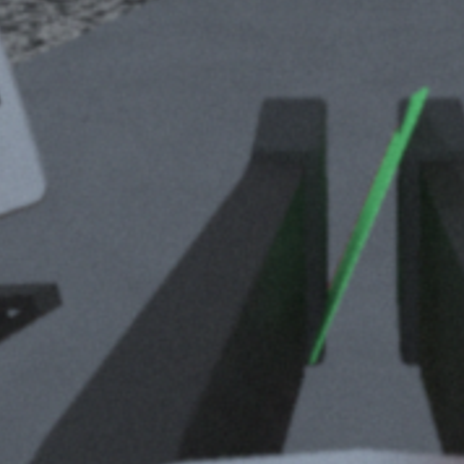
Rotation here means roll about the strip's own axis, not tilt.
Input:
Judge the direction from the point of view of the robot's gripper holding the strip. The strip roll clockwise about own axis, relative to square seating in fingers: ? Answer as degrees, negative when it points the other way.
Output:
23
